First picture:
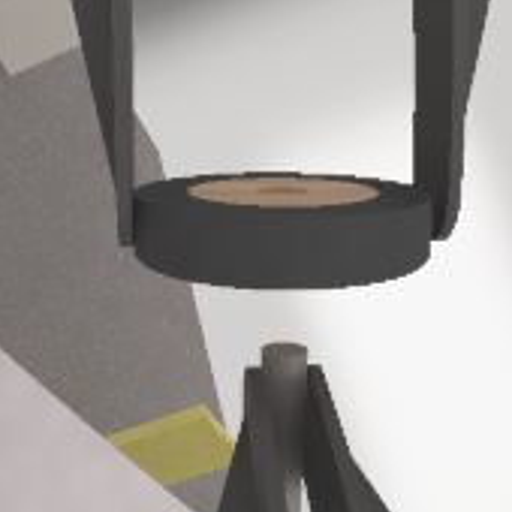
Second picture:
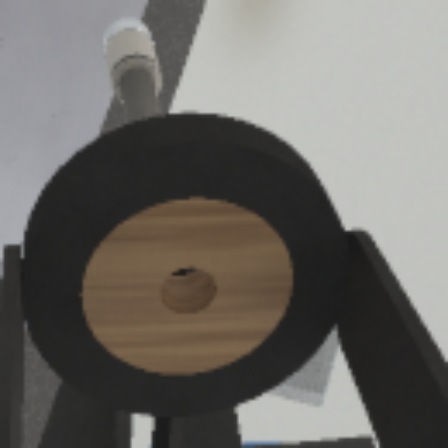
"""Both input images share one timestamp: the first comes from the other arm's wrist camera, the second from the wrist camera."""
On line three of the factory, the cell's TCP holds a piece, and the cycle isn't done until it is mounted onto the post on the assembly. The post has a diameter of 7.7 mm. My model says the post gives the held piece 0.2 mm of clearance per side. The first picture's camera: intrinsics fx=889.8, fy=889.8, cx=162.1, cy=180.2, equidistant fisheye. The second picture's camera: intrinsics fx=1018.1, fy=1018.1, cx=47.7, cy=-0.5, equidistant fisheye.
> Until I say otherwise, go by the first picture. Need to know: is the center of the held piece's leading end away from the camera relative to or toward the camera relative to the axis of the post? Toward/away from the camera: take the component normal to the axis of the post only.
away
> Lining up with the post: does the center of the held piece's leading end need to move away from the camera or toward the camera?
toward
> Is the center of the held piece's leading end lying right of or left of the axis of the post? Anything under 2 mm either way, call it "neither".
neither
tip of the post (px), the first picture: (284, 349)
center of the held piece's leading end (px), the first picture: (282, 254)
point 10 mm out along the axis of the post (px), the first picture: (285, 288)
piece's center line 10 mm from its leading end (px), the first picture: (283, 192)
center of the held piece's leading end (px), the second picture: (179, 253)
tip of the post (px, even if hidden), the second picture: (169, 228)
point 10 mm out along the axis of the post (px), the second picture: (176, 260)
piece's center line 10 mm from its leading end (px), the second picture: (188, 290)
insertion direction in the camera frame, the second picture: [0.00, -0.30, 0.95]
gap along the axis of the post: 14.6 mm
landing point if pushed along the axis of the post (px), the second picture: (169, 207)
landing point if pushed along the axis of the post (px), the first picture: (280, 341)
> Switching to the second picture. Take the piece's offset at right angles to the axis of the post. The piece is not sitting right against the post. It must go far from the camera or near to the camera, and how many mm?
Far from the camera, by 4.0 mm.
